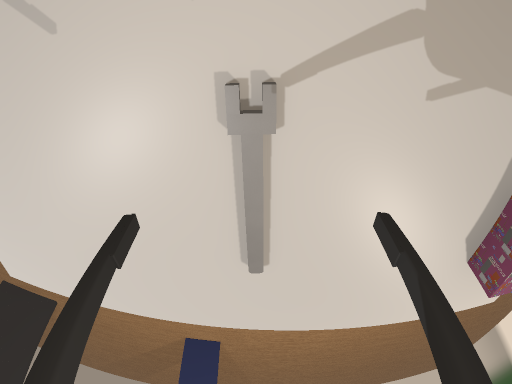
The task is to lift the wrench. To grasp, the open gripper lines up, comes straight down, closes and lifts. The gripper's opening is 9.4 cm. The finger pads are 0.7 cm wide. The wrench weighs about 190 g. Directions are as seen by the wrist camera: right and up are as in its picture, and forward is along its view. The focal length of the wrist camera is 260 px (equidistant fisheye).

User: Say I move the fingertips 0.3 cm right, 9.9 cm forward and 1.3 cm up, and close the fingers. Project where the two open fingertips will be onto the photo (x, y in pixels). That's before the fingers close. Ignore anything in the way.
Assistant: [198, 189] and [321, 189]

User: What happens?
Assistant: It's held firmly, and lifts cleanly.
